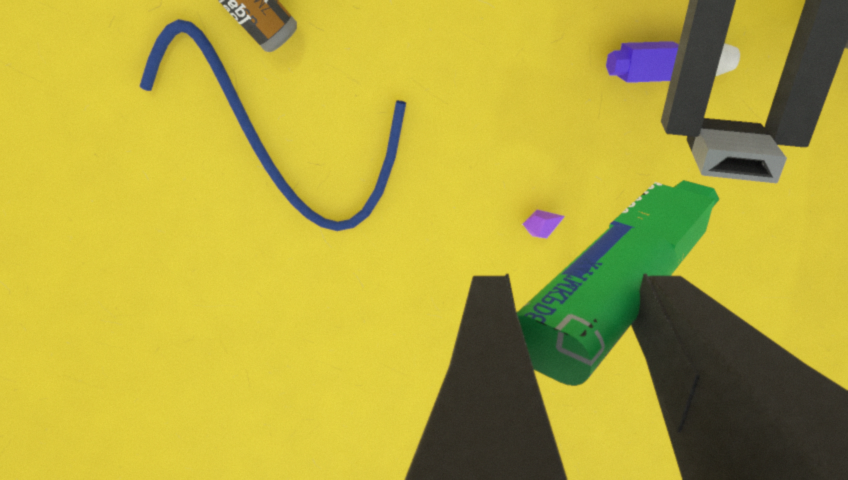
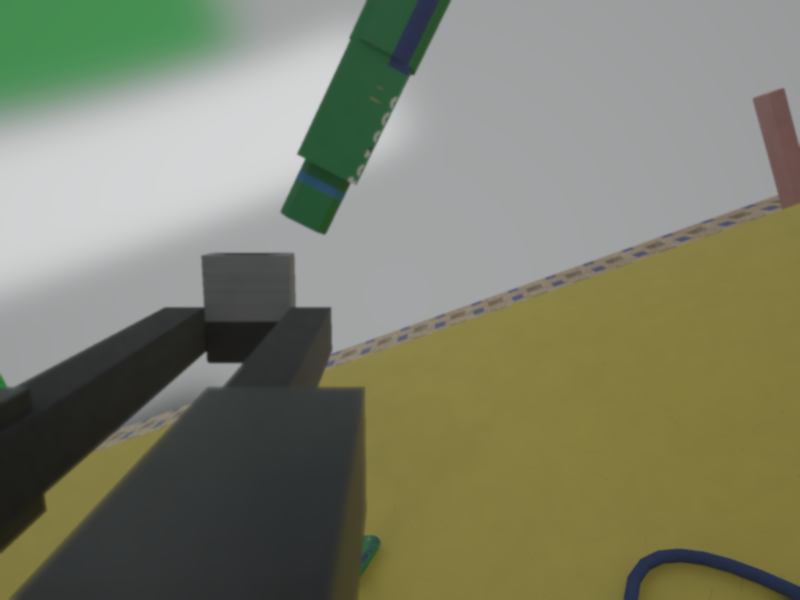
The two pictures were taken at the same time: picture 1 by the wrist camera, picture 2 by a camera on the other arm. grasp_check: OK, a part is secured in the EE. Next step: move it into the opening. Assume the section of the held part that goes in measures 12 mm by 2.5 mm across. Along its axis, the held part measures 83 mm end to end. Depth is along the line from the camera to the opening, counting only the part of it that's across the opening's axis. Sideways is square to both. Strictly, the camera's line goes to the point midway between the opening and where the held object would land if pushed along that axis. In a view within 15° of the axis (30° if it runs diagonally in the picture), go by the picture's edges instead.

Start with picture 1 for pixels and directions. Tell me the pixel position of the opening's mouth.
(743, 166)
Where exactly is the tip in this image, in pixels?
(697, 188)
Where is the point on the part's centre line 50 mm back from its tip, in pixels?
(622, 268)
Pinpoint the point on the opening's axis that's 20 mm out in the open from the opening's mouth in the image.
(763, 201)
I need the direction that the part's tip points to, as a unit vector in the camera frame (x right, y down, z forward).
[0.61, -0.39, 0.69]
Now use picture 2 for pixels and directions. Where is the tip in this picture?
(301, 224)
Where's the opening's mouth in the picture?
(249, 254)
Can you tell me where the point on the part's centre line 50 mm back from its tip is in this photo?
(399, 20)
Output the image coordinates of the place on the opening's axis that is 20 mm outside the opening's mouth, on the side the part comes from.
(245, 164)
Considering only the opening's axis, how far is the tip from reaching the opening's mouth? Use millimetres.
7 mm
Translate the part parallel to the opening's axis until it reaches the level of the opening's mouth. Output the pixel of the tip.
(302, 252)
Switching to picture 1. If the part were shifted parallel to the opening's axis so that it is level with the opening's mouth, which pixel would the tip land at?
(693, 177)
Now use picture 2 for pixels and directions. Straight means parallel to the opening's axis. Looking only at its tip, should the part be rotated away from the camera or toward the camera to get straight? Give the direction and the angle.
Toward the camera, 7°
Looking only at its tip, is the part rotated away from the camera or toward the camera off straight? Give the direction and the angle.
Away from the camera, 7°
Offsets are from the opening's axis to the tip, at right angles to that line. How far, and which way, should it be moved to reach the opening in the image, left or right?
12 mm left
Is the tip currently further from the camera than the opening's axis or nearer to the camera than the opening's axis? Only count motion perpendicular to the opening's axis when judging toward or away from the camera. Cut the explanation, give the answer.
Further
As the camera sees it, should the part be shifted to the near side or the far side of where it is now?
the near side
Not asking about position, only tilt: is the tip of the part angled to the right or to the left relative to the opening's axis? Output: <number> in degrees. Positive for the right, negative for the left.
-26
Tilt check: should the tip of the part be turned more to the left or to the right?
right
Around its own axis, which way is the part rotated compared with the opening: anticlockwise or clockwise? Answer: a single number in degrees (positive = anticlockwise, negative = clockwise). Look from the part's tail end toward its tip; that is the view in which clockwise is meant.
2
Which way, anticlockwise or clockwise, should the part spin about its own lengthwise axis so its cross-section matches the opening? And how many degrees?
Clockwise, 2°
